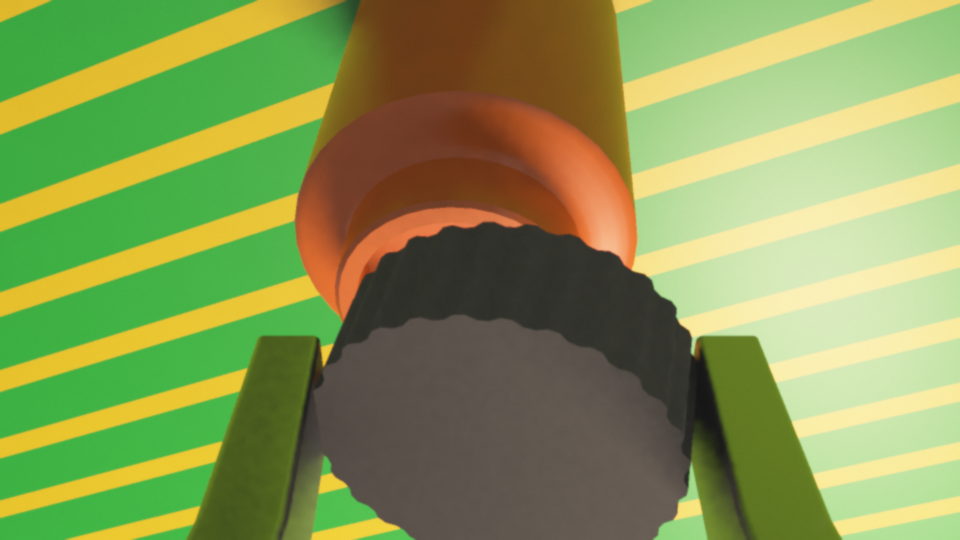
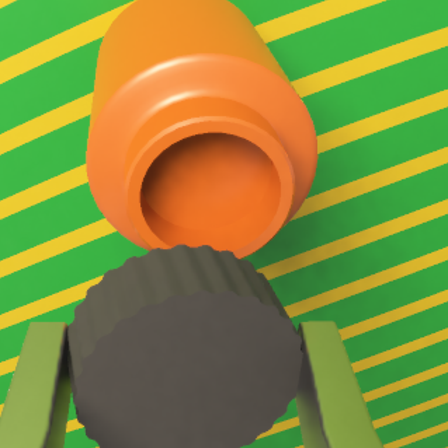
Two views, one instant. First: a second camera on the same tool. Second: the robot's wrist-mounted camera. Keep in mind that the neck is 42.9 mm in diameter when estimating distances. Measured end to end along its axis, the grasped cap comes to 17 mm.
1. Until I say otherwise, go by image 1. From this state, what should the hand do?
Swing the grasped cap's rear end 8° right and 3° closer to the camera, pivoting on its leading end. Move the grasped cap 9.9 mm left and 18.4 mm farther from the camera. Then push it straight on.
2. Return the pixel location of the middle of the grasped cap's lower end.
(518, 360)
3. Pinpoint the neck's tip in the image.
(458, 305)
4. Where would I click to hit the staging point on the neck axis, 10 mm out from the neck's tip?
(454, 344)
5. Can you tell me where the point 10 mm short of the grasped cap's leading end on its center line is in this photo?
(505, 414)
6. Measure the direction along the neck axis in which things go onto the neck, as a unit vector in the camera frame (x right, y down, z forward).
[0.05, -0.62, 0.78]
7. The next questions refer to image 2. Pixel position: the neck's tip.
(211, 197)
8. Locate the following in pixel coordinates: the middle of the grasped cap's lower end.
(175, 338)
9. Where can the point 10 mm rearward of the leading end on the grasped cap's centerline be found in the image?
(185, 367)
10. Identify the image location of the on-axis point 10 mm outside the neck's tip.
(215, 218)
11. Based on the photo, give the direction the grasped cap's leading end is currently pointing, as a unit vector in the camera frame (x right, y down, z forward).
[-0.20, -0.54, 0.81]
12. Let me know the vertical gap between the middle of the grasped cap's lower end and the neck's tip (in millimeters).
31.9
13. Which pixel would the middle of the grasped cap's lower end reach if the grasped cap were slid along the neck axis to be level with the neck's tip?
(167, 257)
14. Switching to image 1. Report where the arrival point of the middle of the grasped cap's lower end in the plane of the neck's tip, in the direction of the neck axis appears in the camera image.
(524, 223)
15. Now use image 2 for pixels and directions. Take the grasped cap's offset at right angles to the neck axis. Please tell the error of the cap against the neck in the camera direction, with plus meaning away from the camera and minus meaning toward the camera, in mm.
+16.0 mm
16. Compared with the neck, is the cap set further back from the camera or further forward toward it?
Further back
